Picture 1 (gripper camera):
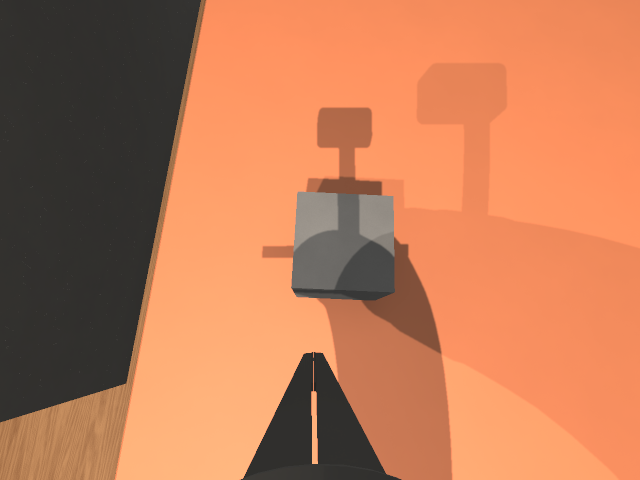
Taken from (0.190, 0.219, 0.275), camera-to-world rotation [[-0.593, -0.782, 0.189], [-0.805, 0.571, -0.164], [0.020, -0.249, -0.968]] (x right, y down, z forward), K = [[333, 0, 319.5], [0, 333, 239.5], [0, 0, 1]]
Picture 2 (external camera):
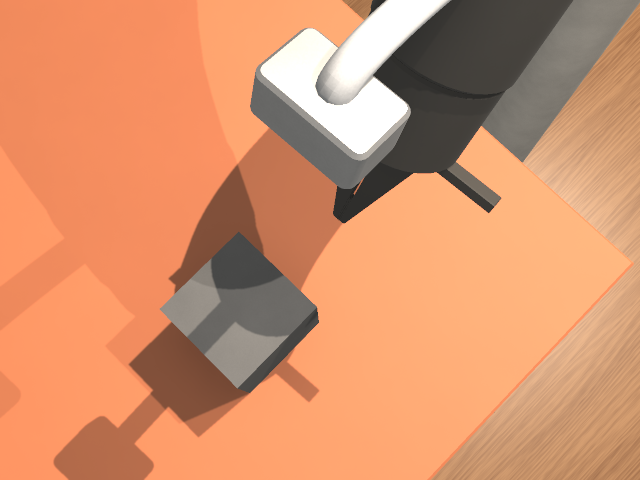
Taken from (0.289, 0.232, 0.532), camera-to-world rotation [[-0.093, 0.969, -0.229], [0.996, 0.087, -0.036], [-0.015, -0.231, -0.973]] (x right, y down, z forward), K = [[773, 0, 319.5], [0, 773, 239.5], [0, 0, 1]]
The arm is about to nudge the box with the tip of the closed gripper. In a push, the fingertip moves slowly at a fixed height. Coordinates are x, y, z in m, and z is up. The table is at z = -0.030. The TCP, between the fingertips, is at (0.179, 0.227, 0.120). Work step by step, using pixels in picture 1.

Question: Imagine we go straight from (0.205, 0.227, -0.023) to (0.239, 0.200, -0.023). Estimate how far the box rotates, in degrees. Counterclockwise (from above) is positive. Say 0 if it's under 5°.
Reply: Center of mass: (340, 251)
Path: (295, 317) to (298, 267)
Looking along the push, its line passes 0.035 m left of the center of mass.
Pushing on the left turns it clockwise.
Answer: -22
